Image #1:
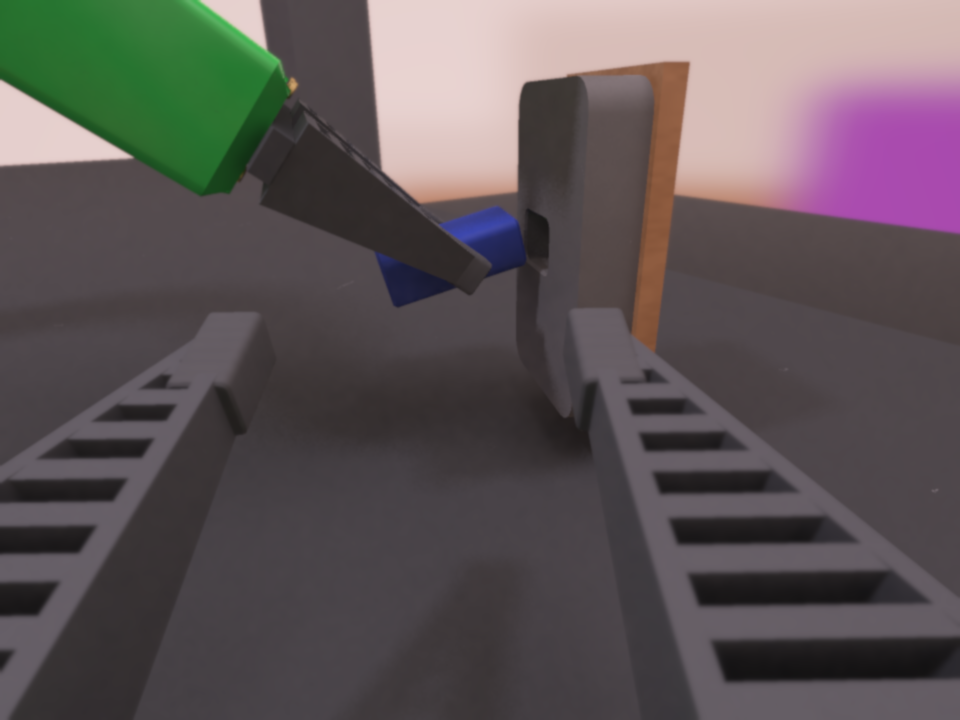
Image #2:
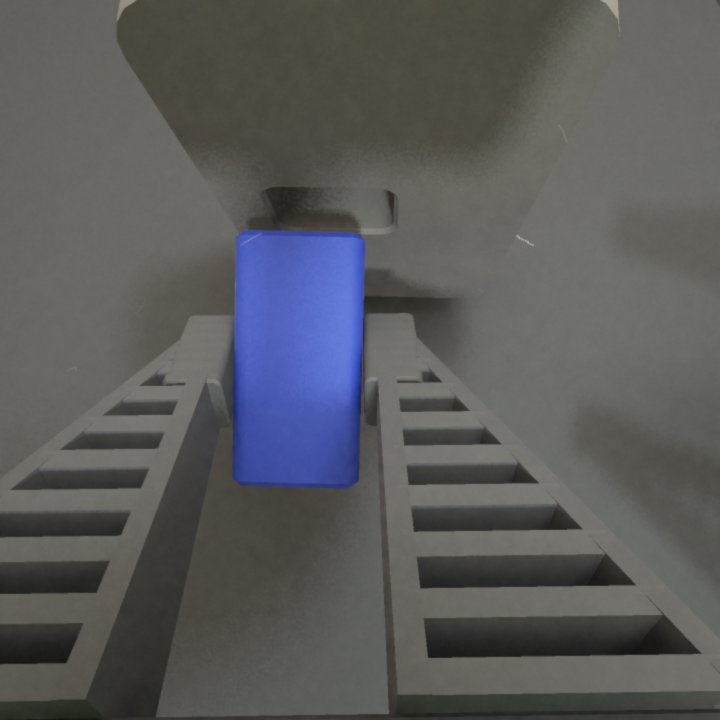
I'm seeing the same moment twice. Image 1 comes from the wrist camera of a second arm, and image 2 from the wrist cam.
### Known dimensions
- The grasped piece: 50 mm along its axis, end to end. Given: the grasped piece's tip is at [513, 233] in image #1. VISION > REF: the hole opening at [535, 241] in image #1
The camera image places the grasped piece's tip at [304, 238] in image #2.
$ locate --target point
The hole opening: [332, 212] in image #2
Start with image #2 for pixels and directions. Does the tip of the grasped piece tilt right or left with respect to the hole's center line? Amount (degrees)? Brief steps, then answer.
Tip at [304, 238]
30 mm back along its center line: [301, 382]
If it were straight, that would be at [293, 381]
The difference has a component of 7.2 px right
At about 4.96 px/mm, that's 7.2 / 4.96 = 1.5 mm
Its tail end leans asin(1.5 / 30) = 3° that way, so its tip points left
Answer: 3 deg left

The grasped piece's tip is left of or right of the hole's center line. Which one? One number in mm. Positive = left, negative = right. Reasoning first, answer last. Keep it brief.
Tip at [304, 238], hole at [332, 212]
Gap along the axis ≈ 7.0 mm
Pushed straight in, it lands at [306, 207]
Its miss has a component of 26.2 px left
Scale that way ≈ 4.75 px/mm
Offset = 26.2 / 4.75 = 5.5 mm
Answer: 5.5

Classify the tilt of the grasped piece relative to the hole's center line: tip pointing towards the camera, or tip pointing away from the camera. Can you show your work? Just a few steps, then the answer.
If it were straight, the grasped piece would be seen about 66° from end-on
It's seen about 80° from end-on
Its tail end leans 80 - 66 = 14° away from the camera, so its tip points towards the camera
Answer: Towards

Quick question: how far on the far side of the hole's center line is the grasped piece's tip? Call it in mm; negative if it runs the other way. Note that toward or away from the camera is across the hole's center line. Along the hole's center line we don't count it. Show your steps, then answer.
Image #2: tip at [304, 238], hole at [332, 212]
Image #1: tip at [513, 233], hole at [535, 241]
Let g be the gap along the axis, d the offset away from image #2's camera, and s the offset to the right in image #2
s ≈ -5.5 mm
In image #2 it looks 5.7 mm out along the axis: 0.89 g + 0.45 d + 0.01 s = 5.7
In image #1 it looks -3.3 mm across the axis (down is positive): 0.92 d + 0.39 s = -3.3
Solving: g = 7.1 mm, d = -1.3 mm
Answer: -1.3

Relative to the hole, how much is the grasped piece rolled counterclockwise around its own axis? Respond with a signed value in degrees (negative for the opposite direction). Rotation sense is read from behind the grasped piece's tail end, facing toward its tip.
-4
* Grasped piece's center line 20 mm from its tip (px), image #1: [461, 250]
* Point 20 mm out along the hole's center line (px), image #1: [482, 245]
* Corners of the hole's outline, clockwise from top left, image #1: [525, 209], [548, 222], [547, 275], [524, 257]
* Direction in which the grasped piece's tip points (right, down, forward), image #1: [0.94, -0.33, 0.11]
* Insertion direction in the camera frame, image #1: [0.97, -0.11, 0.21]
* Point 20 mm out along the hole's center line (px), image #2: [326, 302]
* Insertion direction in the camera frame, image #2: [0.05, -0.98, 0.20]
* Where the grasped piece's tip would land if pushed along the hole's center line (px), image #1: [531, 232]

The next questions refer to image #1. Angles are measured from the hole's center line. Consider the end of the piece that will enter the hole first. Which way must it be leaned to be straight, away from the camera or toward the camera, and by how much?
Away from the camera, 3°
